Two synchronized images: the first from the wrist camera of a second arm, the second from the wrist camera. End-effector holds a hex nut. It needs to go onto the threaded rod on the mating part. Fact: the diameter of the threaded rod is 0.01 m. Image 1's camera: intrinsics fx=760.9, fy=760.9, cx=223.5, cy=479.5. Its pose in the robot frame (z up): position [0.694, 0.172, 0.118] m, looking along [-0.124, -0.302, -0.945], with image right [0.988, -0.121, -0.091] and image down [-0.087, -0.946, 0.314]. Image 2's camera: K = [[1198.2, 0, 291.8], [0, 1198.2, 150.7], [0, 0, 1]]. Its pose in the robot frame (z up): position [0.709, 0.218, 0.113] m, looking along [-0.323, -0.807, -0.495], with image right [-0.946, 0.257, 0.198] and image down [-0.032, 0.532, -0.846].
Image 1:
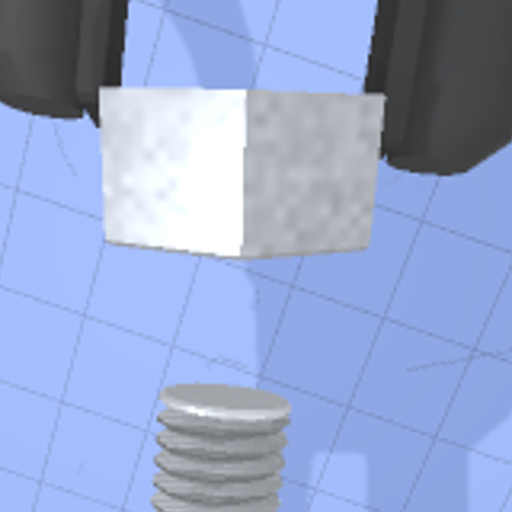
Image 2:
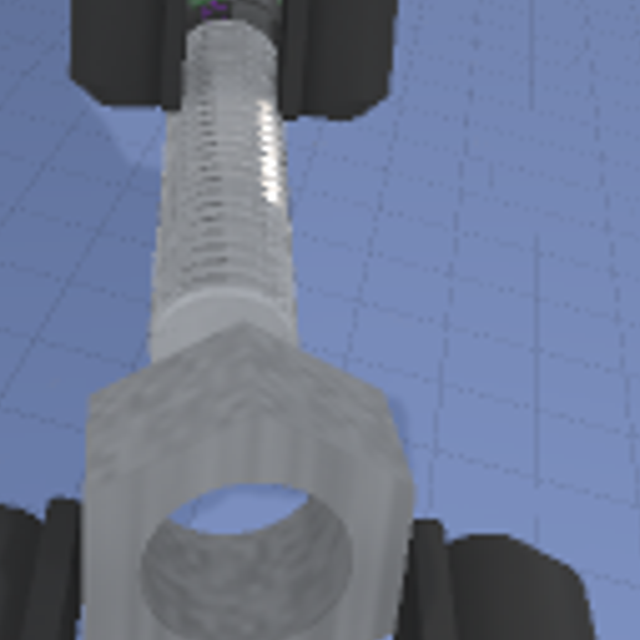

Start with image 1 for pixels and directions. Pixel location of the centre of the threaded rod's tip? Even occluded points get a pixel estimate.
[226, 395]
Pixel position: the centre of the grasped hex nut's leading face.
[235, 236]
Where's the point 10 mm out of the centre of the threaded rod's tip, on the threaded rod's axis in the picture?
[240, 253]
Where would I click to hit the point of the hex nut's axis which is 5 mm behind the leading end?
[238, 154]
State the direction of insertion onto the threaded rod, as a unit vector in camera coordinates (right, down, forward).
[-0.10, 0.95, 0.30]
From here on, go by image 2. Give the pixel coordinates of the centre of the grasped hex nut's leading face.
[233, 459]
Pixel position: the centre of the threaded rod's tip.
[223, 349]
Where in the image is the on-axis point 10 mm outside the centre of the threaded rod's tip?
[222, 467]
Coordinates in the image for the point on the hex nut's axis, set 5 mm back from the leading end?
[241, 520]
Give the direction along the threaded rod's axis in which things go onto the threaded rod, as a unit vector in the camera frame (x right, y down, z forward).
[-0.04, -0.53, 0.84]
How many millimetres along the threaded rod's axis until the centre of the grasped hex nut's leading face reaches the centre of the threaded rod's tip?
11 mm
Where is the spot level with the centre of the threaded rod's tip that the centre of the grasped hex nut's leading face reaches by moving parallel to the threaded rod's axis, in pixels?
[233, 329]
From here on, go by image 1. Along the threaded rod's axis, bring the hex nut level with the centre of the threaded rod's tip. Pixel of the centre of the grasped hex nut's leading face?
[219, 400]
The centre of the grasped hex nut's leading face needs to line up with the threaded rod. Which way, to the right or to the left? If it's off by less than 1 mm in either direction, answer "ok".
ok
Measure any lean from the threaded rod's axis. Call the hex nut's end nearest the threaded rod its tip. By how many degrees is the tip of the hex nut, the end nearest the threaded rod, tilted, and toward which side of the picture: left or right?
4° to the right
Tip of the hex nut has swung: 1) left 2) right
2
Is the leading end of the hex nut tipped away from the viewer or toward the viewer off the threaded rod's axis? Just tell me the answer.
away
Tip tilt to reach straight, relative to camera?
9° toward the camera.
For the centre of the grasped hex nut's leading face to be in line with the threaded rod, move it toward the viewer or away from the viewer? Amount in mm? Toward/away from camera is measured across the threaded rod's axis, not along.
away, 2 mm
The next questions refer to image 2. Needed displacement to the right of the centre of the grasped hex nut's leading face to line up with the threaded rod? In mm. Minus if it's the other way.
-1
